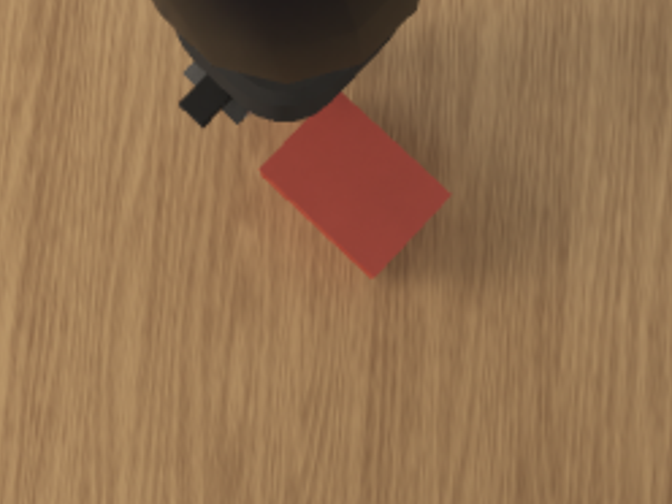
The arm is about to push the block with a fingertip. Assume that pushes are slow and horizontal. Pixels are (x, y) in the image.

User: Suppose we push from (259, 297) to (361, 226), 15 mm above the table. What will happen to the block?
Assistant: It slides, and turns counterclockwise by about 15° (seen from above).
